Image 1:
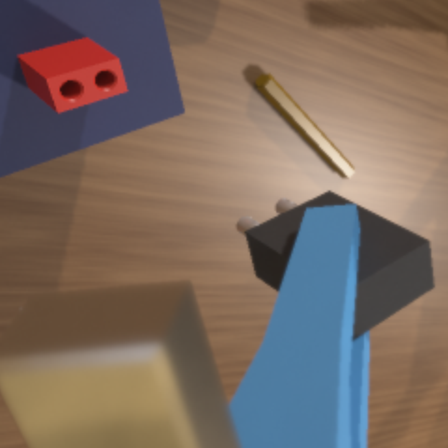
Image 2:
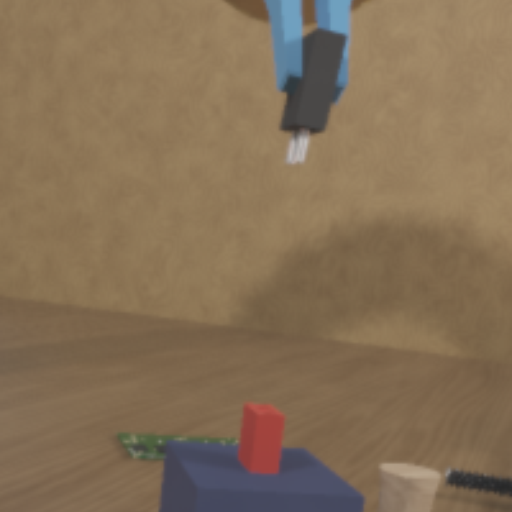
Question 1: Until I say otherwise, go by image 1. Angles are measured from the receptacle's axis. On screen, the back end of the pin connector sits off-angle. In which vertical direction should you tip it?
Down
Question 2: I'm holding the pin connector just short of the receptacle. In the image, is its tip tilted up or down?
Down
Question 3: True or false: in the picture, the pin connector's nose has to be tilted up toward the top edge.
True
